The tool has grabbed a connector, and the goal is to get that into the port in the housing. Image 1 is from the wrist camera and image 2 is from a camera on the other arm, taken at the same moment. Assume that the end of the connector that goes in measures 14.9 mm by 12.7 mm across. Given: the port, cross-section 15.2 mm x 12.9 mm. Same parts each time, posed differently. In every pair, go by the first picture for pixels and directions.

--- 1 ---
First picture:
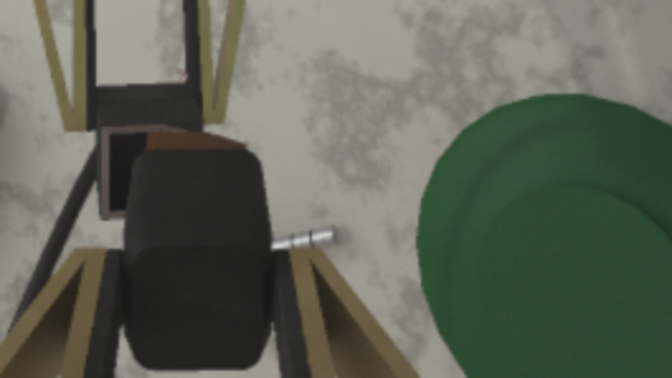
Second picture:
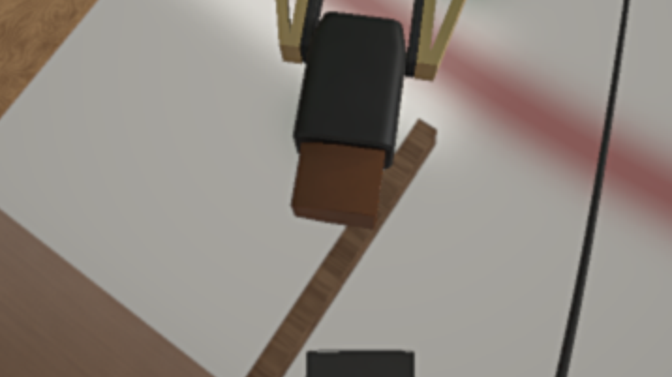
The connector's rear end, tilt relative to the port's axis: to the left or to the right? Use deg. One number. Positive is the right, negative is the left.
-8
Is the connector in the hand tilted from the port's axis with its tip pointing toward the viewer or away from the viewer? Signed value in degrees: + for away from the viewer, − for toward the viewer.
0
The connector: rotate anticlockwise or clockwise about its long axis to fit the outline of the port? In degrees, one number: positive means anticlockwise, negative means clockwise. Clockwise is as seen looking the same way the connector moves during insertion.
0
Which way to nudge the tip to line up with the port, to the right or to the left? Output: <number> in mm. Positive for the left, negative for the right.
7
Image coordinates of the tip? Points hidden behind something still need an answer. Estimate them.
(197, 172)
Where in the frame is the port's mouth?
(152, 170)

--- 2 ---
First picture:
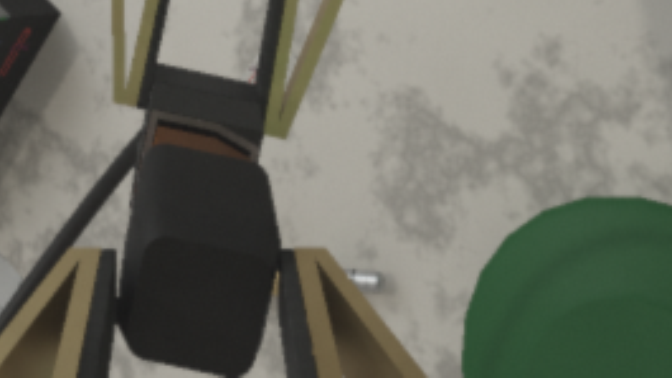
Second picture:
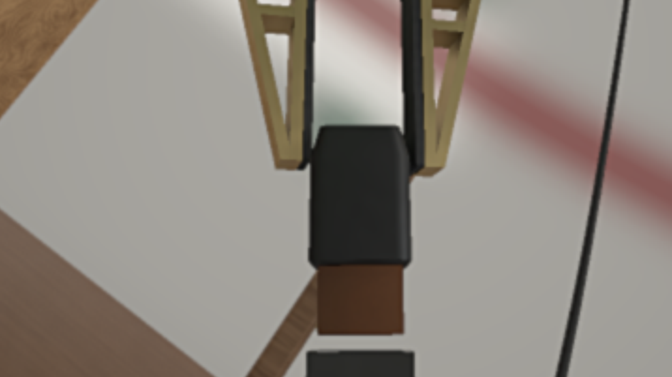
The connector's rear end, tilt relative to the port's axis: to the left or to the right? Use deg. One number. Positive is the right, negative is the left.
0
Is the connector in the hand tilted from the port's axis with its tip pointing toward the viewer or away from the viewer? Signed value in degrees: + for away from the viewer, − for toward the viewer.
0
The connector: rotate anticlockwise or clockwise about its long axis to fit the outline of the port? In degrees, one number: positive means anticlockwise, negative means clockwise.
0
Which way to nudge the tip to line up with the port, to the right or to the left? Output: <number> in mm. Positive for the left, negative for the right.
0
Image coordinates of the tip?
(196, 177)
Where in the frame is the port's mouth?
(196, 170)

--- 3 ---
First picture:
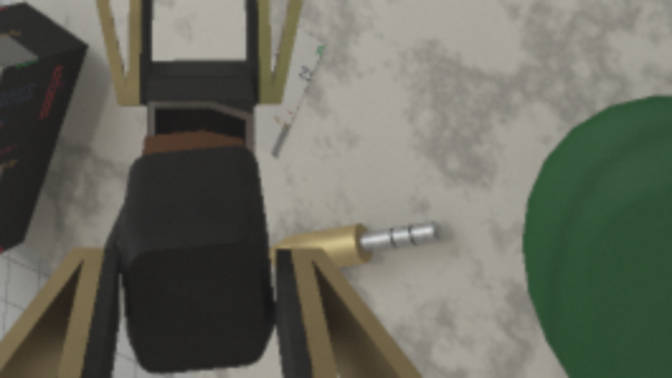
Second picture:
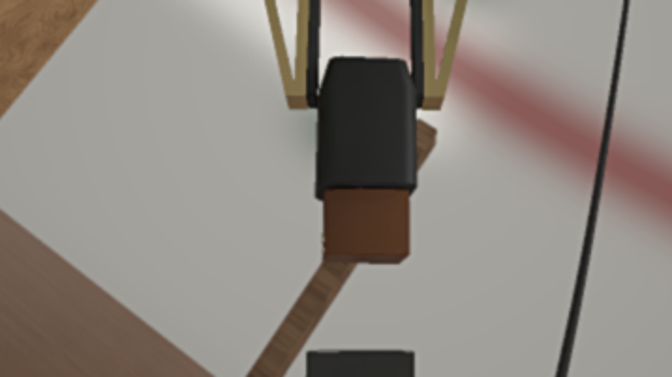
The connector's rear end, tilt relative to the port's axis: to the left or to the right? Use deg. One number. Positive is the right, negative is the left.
-1
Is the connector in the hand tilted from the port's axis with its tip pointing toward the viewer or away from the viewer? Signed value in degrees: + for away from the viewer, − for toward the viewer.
-2
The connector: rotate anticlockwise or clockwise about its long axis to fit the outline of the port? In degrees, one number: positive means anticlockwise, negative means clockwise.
-5
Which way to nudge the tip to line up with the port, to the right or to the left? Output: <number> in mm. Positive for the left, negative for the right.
-1
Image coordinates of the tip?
(197, 172)
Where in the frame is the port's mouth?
(200, 147)

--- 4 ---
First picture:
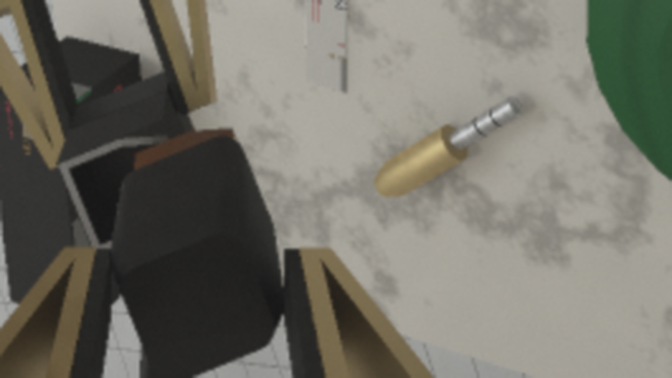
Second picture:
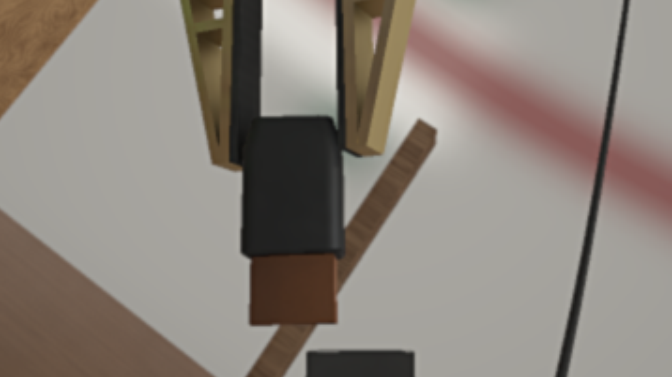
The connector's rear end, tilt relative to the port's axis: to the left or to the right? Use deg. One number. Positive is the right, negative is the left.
1
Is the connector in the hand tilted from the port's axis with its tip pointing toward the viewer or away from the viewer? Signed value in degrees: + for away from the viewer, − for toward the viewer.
1
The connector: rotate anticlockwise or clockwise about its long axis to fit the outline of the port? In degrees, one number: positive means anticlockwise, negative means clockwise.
1
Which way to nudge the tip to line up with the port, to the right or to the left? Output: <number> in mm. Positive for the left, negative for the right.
10
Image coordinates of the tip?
(197, 172)
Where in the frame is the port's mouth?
(128, 188)

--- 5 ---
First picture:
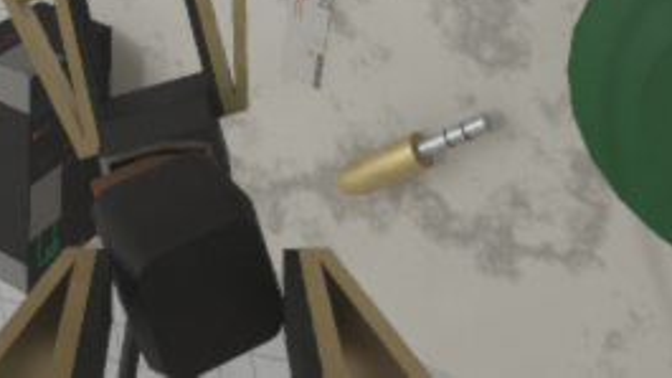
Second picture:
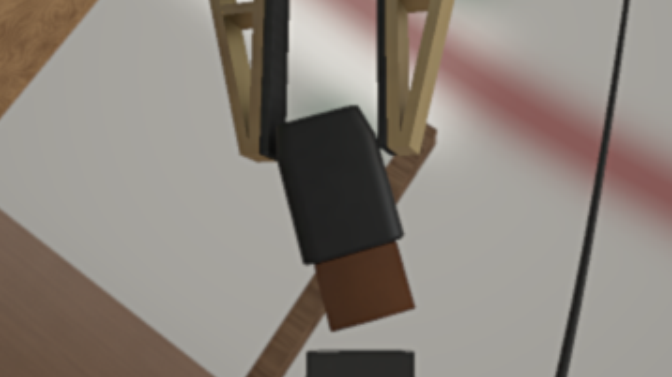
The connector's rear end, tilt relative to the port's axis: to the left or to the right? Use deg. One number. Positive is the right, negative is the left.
13
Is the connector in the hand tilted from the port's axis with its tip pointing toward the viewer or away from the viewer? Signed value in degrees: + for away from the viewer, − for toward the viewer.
11
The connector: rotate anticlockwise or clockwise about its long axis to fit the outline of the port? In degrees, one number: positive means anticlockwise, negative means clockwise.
-2
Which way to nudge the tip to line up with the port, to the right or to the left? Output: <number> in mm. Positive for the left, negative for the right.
-2
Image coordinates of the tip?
(150, 201)
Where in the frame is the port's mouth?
(166, 189)

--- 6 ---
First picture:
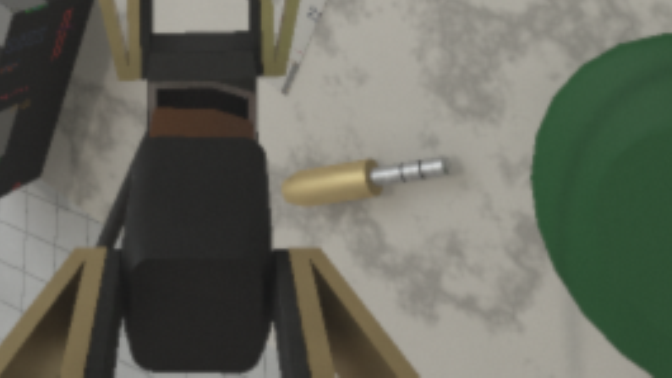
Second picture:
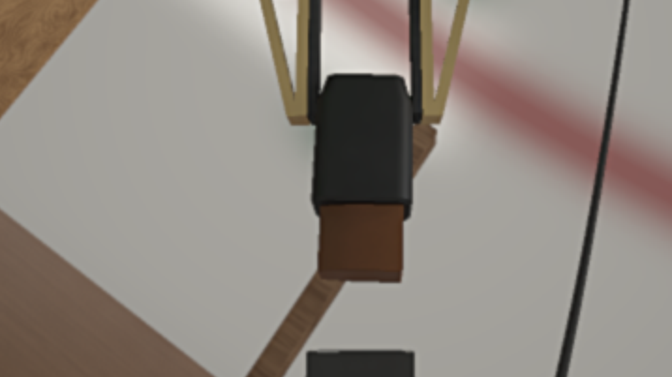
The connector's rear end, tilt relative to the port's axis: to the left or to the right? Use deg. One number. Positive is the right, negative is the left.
-2
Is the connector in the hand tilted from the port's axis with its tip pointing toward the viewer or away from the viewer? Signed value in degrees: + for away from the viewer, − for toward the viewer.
-5
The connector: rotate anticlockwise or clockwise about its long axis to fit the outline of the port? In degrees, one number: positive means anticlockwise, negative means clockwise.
1
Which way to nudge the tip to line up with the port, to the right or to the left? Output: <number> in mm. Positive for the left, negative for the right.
0
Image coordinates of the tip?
(203, 147)
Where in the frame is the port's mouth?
(202, 126)
